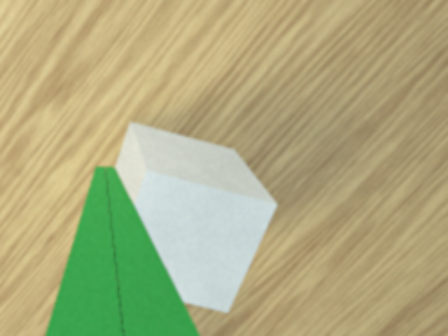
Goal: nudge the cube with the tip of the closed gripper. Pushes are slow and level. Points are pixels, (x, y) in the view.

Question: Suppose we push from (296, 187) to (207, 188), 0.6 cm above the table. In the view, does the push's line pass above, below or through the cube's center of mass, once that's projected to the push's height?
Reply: Through it

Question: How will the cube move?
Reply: It slides along with almost no turn.
